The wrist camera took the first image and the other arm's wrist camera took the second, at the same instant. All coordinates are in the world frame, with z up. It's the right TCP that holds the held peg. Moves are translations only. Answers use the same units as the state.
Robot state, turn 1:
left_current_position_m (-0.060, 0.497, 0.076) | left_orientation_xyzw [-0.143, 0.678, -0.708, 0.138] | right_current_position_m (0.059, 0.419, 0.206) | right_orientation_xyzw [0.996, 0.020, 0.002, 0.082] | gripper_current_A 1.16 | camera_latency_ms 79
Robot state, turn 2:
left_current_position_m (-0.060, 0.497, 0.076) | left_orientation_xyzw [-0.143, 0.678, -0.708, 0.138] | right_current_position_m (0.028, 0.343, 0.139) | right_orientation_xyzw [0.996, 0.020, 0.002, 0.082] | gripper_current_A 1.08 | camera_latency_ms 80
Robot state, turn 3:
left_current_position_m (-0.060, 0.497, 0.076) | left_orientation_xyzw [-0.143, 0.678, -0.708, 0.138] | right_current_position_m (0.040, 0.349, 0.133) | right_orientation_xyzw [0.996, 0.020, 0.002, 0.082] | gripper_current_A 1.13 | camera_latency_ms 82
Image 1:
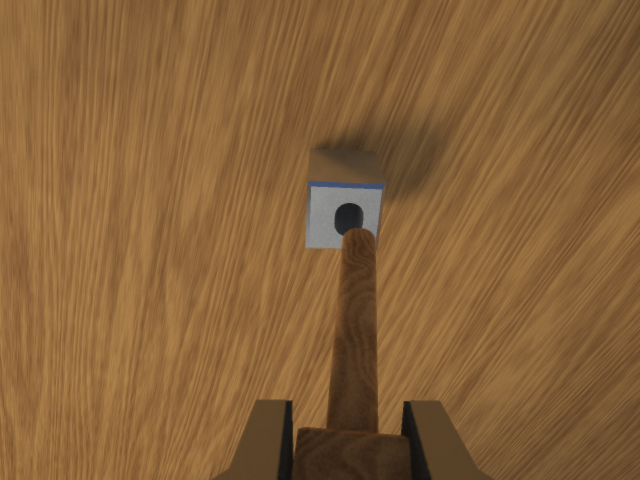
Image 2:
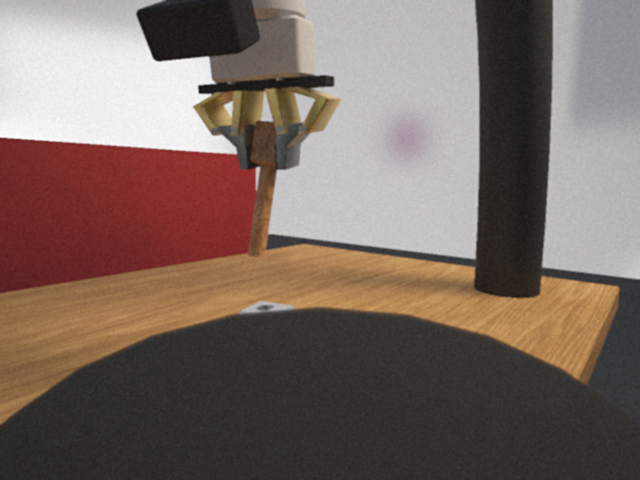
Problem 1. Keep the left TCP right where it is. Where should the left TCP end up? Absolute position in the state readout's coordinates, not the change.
(-0.060, 0.497, 0.076)
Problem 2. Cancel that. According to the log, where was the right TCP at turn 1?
(0.059, 0.419, 0.206)
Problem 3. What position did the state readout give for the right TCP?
(0.040, 0.349, 0.133)
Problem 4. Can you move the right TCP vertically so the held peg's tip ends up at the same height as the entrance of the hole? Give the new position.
(0.040, 0.349, 0.093)
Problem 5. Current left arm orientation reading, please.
[-0.143, 0.678, -0.708, 0.138]
